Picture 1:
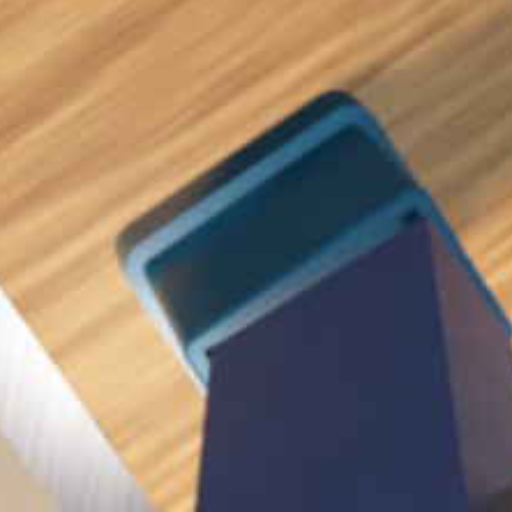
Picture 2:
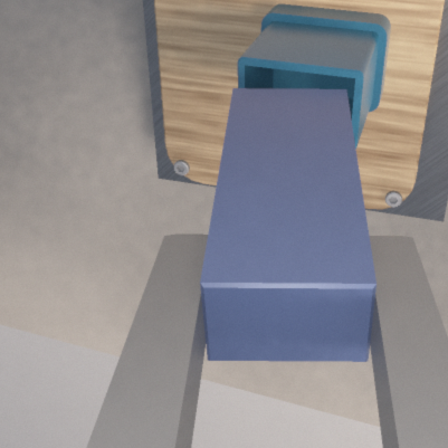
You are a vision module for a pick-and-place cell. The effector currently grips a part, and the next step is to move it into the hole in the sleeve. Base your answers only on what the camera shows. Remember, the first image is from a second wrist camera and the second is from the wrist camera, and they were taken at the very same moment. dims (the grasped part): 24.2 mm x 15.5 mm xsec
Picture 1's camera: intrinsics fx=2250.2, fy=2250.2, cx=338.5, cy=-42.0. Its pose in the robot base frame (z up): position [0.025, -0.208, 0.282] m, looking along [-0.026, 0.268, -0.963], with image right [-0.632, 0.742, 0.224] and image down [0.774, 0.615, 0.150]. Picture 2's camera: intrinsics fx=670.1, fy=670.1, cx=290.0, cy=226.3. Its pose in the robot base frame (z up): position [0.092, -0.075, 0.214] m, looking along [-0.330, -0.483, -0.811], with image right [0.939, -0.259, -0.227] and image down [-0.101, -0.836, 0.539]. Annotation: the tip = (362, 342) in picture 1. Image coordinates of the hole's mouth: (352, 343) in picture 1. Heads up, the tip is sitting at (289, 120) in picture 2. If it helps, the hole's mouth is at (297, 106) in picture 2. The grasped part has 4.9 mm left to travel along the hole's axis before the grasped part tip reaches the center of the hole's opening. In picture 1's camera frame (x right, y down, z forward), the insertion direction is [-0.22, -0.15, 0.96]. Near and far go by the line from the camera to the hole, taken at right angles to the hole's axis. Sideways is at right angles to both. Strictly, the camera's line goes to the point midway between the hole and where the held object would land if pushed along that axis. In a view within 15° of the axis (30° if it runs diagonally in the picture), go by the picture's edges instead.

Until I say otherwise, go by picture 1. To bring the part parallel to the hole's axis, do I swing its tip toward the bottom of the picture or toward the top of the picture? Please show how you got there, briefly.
Tip at (362, 342)
30 mm back along its center line: (370, 491)
If it were straight, that would be at (447, 457)
The difference has a component of 30.9 px toward the bottom of the picture
At about 11.56 px/mm, that's 30.9 / 11.56 = 2.7 mm
Its rear end leans asin(2.7 / 30) = 5° that way, so its tip points toward the top of the picture
Final answer: down

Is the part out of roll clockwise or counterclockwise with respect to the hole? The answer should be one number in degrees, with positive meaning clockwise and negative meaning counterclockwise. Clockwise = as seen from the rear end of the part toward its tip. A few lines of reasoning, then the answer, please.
Across its tip, its midline runs from (260, 404) to (465, 280)
Matched to the hole, that would run from (258, 402) to (467, 282)
So it's rolled about 1° counterclockwise
Final answer: -1

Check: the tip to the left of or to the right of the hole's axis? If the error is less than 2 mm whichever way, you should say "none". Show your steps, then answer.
Tip at (362, 342), hole at (352, 343)
Gap along the axis ≈ 4.9 mm
Pushed straight in, it lands at (350, 327)
Its miss has a component of 2.0 px left
Scale that way ≈ 10.01 px/mm
Offset = 2.0 / 10.01 = 0.2 mm
Final answer: none

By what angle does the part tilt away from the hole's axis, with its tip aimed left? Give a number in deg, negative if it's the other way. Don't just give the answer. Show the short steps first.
Tip at (362, 342)
30 mm back along its center line: (370, 491)
If it were straight, that would be at (447, 457)
The difference has a component of 74.6 px left
At about 11.79 px/mm, that's 74.6 / 11.79 = 6.3 mm
Its rear end leans asin(6.3 / 30) = 12° that way, so its tip points right
Final answer: -12

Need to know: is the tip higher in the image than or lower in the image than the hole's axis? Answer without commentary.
higher

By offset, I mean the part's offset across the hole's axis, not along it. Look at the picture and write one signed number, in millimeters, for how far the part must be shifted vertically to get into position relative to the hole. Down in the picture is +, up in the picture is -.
+1.6 mm
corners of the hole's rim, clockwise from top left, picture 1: (202, 351), (415, 205), (498, 334), (290, 479)
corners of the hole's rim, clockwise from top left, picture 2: (244, 65), (355, 78), (349, 145), (244, 131)
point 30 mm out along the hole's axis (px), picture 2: (263, 168)
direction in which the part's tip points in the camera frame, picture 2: [0.00, -0.59, 0.81]
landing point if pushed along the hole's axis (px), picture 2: (294, 111)

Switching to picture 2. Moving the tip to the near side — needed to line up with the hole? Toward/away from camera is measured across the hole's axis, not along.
yes
